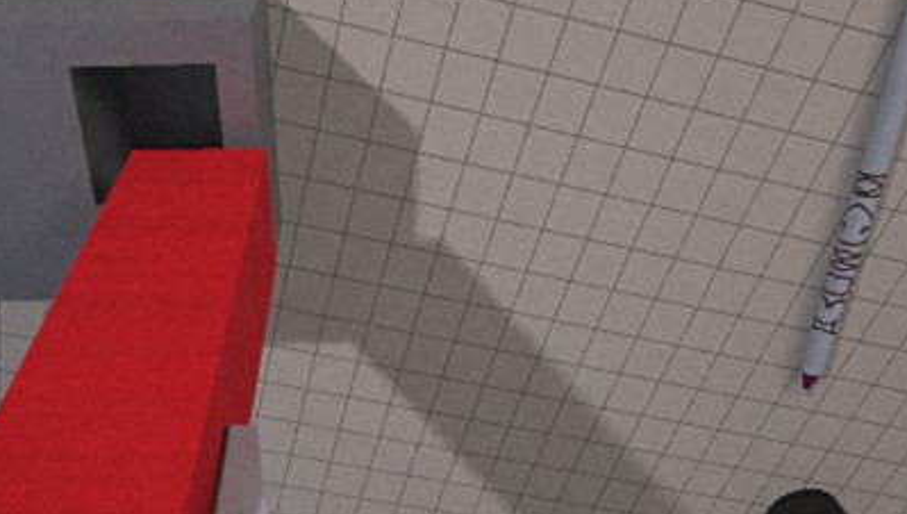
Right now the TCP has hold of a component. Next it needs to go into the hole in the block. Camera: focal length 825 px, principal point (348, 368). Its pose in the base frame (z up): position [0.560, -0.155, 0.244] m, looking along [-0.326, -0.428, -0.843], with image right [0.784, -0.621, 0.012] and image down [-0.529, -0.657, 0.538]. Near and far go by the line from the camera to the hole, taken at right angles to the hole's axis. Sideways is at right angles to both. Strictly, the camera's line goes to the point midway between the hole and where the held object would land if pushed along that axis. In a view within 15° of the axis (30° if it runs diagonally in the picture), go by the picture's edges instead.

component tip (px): (207, 210)
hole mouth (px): (152, 138)
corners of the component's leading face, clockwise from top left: (132, 150), (266, 148), (276, 264), (154, 265)
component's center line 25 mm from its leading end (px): (190, 265)
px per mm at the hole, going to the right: 4.5
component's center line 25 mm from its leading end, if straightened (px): (192, 253)
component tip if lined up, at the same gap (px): (148, 144)
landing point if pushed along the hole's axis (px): (210, 202)

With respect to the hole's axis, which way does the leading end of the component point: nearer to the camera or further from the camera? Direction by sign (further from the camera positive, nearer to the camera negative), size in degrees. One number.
-6.6

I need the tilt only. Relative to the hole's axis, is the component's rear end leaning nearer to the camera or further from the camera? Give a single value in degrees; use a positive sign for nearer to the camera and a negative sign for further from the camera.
-6.6

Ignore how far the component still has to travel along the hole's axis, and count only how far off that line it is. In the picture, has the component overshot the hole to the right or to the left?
It has overshot to the right.

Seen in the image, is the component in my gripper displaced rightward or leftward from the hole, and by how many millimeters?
Rightward, 19 mm

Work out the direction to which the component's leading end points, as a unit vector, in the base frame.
[0.10, 0.07, -0.99]

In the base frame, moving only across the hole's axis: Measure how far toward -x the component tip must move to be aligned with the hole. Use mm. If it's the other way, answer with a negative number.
-1

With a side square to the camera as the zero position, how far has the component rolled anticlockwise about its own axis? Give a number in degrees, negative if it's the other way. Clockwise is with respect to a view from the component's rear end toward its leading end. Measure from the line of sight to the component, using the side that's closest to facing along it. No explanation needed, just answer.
22.4

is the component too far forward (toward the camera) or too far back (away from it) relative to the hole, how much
too far back, 8 mm

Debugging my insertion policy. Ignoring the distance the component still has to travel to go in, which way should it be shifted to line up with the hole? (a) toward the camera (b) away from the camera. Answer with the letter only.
a
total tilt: 6.8°
